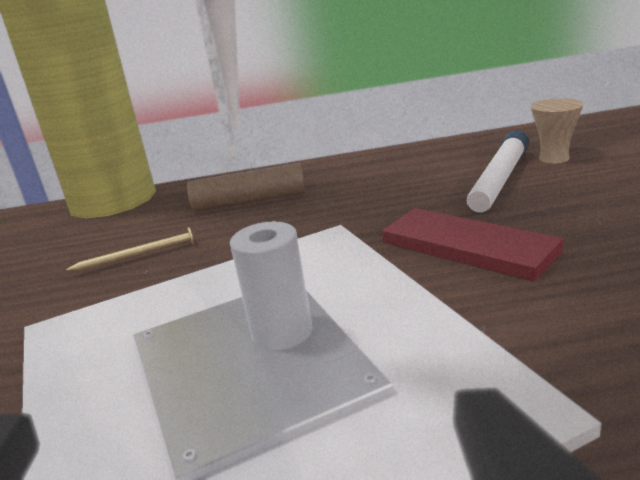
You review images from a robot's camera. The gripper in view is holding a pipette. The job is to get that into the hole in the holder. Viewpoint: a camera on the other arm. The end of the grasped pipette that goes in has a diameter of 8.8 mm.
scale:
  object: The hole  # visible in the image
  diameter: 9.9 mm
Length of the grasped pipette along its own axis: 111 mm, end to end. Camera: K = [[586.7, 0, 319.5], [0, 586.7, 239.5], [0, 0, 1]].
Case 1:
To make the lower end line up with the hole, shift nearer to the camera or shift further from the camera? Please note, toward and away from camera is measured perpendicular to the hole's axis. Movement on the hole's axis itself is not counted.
Further

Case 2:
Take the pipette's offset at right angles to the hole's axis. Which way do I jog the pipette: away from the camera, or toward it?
away

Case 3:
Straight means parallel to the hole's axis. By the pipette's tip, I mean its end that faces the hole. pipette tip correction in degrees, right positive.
4

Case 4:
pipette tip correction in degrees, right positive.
4

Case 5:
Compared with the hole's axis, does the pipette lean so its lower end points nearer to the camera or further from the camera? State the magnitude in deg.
Further, 2 degrees

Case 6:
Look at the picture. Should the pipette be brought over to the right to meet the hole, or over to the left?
right

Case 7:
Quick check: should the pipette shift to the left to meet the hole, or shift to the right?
It should shift to the right.

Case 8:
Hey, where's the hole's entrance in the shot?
[262, 235]

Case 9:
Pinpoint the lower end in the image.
[237, 129]

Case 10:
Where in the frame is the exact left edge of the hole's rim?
[248, 238]

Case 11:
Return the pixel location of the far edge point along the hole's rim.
[261, 230]

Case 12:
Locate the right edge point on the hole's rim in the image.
[276, 233]

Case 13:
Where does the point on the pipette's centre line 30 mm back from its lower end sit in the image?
[222, 25]

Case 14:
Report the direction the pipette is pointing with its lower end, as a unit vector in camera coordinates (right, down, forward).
[0.07, 0.88, 0.47]

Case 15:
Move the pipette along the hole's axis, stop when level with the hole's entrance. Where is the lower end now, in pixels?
[261, 247]

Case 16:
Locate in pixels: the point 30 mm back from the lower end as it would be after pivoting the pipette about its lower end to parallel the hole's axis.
[215, 25]

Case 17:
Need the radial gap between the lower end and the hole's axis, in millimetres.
9 mm
